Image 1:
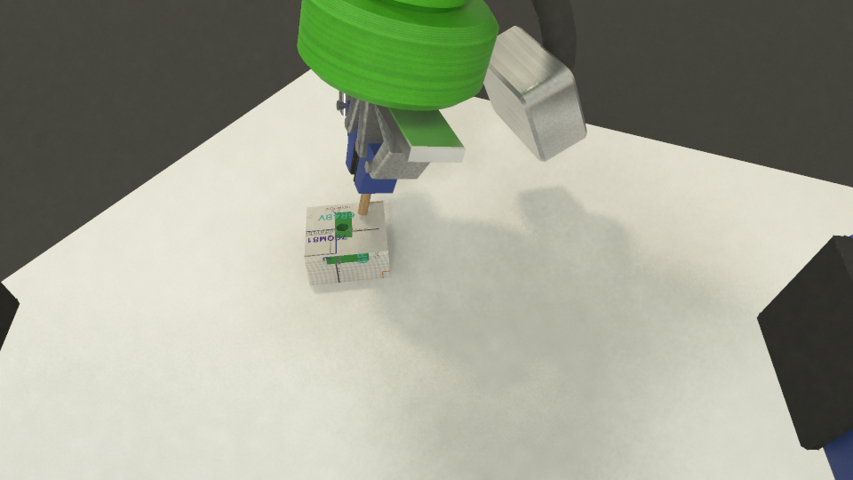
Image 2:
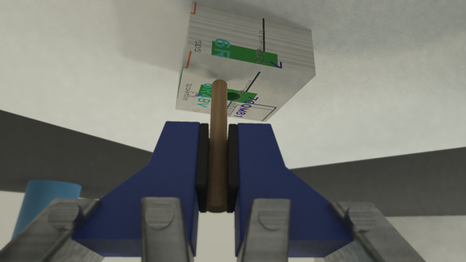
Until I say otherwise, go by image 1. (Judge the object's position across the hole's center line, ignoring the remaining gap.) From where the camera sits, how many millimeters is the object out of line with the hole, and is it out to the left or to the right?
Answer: 10 mm, to the right
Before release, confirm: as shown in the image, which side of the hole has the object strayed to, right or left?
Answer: Right
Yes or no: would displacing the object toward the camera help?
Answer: Yes
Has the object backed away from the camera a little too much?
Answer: Yes
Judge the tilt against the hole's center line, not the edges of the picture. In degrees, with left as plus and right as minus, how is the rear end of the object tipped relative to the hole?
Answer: -15°
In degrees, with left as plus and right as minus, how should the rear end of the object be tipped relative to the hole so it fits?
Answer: +15°
